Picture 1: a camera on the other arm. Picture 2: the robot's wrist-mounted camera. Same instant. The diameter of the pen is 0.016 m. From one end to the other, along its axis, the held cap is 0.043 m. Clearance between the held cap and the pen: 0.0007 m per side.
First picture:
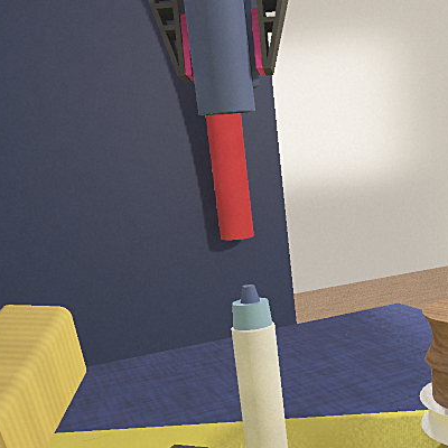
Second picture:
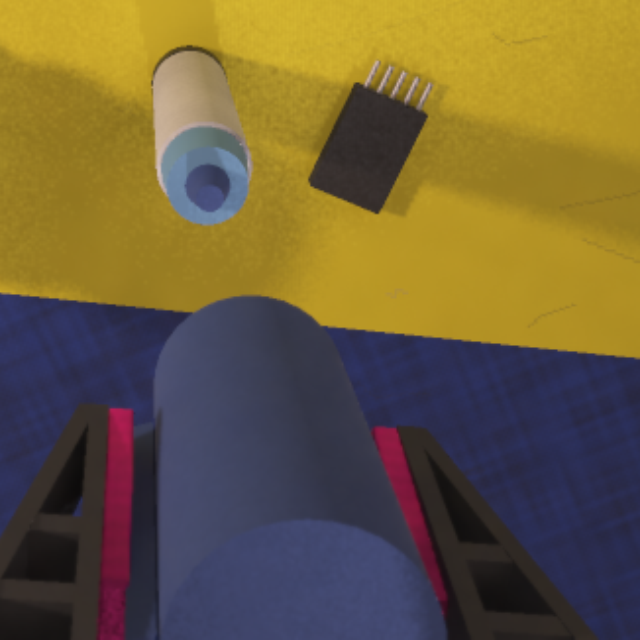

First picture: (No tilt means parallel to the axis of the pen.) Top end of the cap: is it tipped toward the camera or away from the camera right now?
toward
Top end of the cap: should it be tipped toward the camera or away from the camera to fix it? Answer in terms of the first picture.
away
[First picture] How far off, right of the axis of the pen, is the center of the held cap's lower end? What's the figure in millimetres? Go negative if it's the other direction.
0
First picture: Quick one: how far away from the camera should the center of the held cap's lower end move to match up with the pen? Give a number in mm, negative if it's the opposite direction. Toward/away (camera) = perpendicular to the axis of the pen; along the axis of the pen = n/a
2
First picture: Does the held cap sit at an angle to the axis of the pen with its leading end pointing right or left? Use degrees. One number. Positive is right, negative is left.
0
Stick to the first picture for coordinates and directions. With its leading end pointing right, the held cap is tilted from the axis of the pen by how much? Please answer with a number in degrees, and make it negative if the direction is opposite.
0
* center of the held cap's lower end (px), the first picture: (227, 113)
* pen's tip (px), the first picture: (248, 285)
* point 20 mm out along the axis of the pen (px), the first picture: (242, 236)
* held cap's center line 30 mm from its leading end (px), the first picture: (217, 27)
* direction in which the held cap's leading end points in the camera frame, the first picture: [0.07, 0.96, 0.27]
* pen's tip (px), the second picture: (209, 198)
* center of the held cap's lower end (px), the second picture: (248, 384)
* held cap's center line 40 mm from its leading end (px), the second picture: (297, 622)
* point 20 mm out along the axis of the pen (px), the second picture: (218, 243)
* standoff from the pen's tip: 67 mm
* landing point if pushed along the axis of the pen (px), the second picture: (211, 187)
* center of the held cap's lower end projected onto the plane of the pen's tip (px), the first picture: (247, 286)
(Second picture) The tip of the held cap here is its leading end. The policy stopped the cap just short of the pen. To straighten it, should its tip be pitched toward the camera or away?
Its tip should be pitched toward the camera.
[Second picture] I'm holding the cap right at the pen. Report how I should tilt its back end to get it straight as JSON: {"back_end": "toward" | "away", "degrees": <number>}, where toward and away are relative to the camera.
{"back_end": "away", "degrees": 3}
